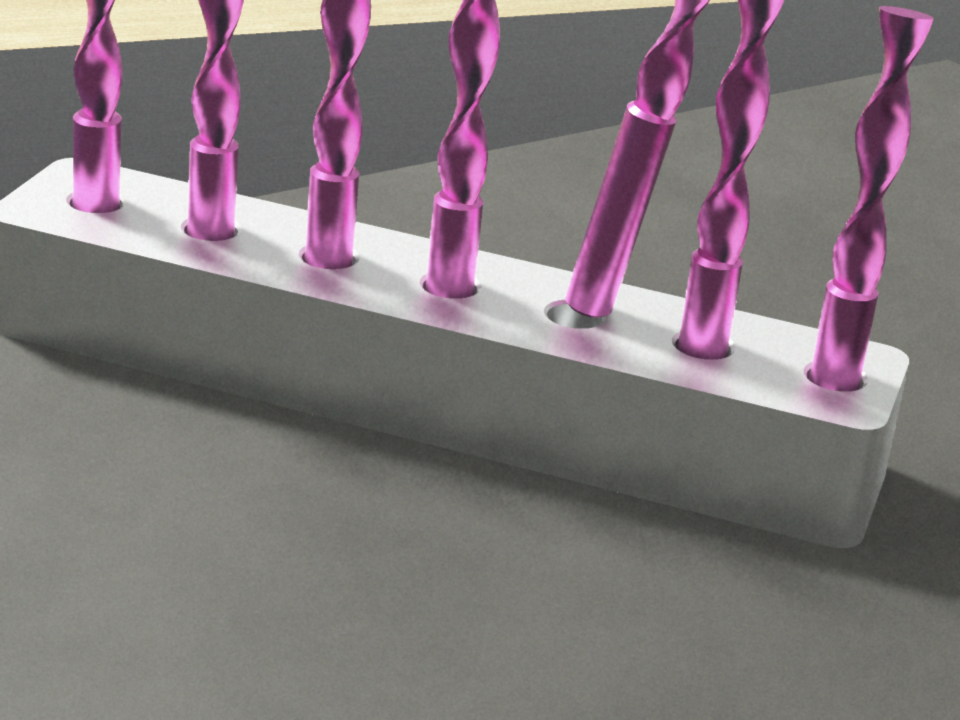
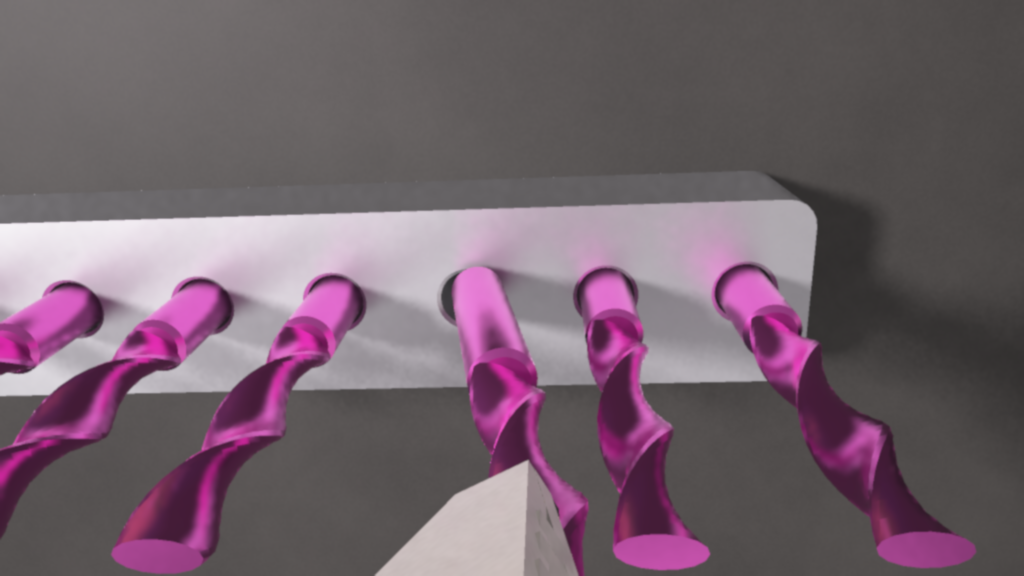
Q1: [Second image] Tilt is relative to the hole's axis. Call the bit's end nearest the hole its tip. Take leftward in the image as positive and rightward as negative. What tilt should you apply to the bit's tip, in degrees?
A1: -8°
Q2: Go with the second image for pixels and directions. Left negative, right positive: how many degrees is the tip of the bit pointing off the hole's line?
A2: -8°
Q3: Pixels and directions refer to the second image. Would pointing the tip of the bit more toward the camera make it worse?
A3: No
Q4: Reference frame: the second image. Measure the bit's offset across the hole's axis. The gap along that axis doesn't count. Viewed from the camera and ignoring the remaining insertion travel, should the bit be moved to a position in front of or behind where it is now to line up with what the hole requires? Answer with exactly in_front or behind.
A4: behind
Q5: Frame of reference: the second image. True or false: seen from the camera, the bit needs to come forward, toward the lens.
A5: False
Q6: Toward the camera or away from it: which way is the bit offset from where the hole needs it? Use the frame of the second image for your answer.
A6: Toward
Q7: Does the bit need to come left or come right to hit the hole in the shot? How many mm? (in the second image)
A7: Left, 1.2 mm
